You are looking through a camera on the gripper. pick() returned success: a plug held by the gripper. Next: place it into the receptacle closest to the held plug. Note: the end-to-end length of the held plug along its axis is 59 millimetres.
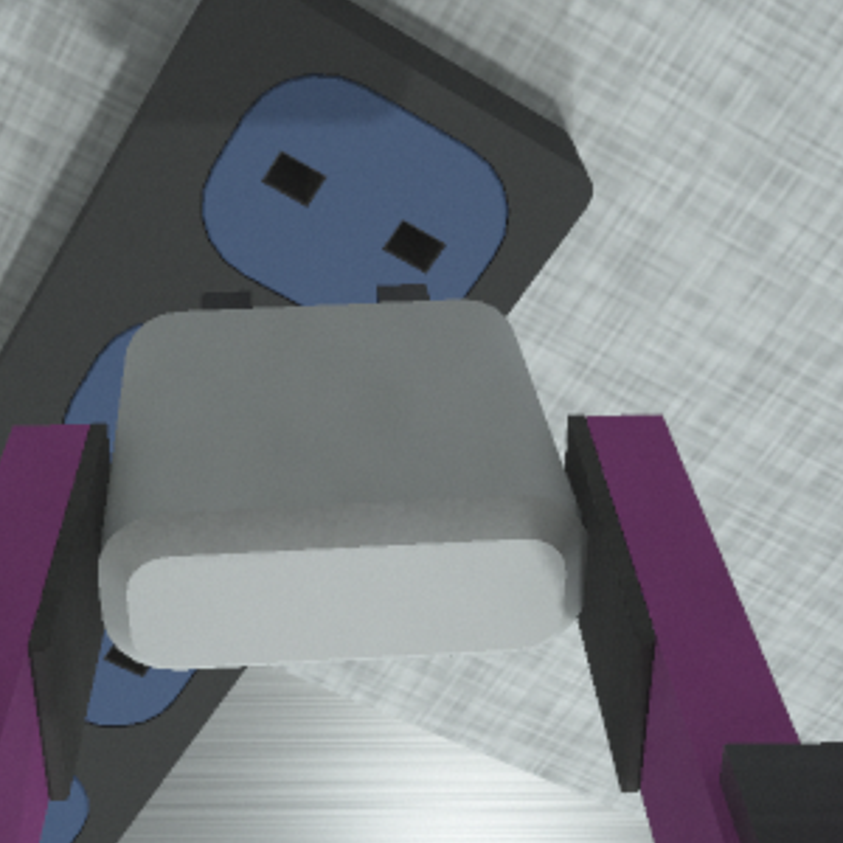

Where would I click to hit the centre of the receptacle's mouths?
[354, 213]
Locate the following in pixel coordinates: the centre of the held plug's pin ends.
[314, 300]
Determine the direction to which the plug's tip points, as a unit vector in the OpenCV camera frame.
[-0.06, -0.47, 0.88]
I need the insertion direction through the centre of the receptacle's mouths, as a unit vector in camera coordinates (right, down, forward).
[0.00, -0.44, 0.90]
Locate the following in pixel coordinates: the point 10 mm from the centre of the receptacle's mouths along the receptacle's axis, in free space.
[356, 239]
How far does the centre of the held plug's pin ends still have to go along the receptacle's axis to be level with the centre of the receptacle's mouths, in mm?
43 mm
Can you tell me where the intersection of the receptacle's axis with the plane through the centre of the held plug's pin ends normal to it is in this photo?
[361, 341]
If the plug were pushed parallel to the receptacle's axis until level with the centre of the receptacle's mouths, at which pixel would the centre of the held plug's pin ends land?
[315, 178]
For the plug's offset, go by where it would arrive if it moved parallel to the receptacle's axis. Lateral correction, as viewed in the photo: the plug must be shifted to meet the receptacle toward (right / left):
Right
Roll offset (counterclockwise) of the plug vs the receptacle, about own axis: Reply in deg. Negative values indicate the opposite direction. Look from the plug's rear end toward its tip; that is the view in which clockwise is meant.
32
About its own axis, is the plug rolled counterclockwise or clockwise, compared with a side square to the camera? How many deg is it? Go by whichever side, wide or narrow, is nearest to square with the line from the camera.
Clockwise, 4 deg
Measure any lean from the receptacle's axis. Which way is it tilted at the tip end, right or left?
left
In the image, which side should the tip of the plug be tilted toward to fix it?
Right
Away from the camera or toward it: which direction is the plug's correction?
Away from the camera.
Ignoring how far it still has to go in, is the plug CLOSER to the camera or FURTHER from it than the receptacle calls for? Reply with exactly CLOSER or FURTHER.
CLOSER
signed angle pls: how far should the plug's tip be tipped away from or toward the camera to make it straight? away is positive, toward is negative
+2°
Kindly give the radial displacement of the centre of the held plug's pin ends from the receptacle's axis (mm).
8 mm
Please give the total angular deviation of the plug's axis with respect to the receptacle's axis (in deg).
4 deg
